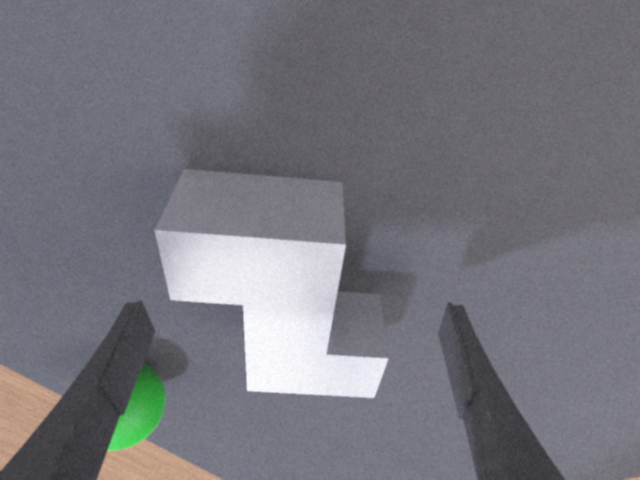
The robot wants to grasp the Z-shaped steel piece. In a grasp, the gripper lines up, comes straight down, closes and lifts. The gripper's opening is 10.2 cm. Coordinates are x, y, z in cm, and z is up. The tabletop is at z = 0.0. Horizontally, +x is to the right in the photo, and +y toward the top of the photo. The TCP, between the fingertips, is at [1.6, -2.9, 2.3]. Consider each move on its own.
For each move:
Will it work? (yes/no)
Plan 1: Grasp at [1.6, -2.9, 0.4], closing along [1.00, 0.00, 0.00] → yes
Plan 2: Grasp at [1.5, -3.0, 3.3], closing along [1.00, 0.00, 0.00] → no
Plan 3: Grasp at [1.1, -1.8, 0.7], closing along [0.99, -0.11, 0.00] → yes
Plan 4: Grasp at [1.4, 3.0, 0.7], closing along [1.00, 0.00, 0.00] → no
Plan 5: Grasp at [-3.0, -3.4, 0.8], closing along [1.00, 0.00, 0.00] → no
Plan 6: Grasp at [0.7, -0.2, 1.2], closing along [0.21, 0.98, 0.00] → no
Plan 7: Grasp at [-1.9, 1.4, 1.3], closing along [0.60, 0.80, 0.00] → no
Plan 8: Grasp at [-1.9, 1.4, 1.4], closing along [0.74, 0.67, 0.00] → no
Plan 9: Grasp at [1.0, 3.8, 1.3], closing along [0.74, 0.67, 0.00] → no
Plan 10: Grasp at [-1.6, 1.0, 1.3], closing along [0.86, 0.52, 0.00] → no
